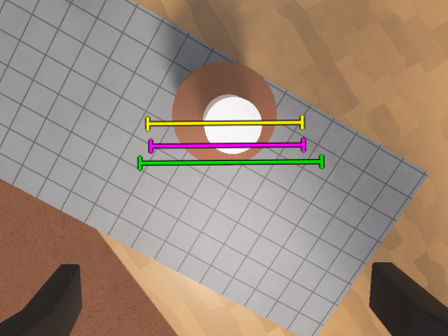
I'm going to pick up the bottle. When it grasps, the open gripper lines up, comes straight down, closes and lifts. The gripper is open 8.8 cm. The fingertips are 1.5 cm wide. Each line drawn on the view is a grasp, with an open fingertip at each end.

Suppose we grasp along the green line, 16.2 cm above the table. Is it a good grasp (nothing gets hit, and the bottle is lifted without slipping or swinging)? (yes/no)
no
